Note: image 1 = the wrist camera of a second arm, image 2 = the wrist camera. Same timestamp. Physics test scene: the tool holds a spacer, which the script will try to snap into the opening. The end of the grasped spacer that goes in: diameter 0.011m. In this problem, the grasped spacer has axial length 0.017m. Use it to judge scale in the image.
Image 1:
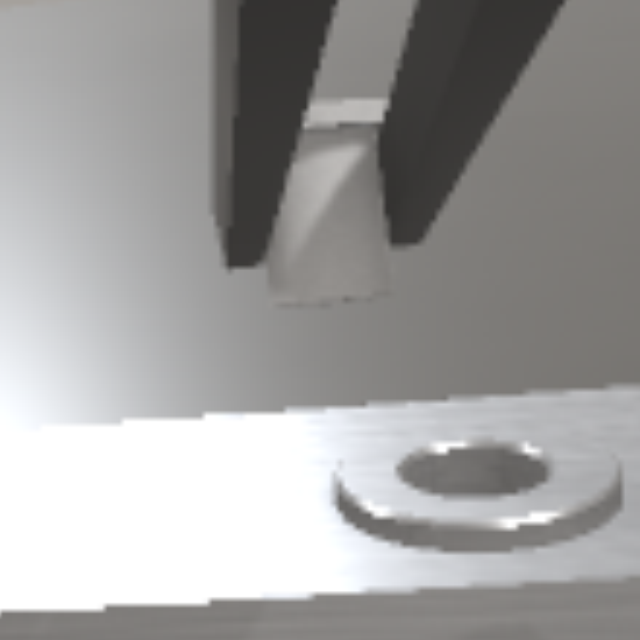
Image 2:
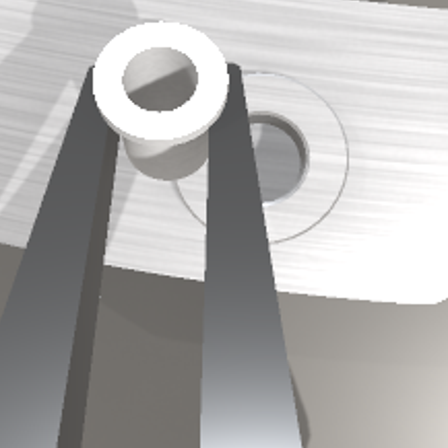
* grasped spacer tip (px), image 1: (332, 301)
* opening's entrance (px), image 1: (475, 468)
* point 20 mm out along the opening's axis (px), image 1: (465, 261)
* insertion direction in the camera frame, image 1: [0.14, 0.95, 0.28]
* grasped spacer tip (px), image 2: (168, 140)
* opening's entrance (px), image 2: (260, 158)
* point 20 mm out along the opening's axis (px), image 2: (262, 151)
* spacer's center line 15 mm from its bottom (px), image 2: (161, 88)
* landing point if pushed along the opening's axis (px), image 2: (177, 148)
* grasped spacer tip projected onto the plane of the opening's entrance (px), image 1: (344, 477)

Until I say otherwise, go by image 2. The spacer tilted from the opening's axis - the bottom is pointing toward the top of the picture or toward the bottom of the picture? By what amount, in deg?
down, 20°

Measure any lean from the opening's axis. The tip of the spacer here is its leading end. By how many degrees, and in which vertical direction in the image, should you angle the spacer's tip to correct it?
20° up

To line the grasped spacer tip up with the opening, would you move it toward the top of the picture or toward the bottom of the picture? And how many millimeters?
down, 1.5 mm

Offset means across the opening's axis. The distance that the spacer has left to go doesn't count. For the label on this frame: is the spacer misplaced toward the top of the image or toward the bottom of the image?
Top

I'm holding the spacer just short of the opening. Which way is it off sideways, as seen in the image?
Left.

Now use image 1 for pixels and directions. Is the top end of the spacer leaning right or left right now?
Left

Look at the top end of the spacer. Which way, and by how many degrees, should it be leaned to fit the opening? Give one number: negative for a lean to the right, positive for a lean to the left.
-4°
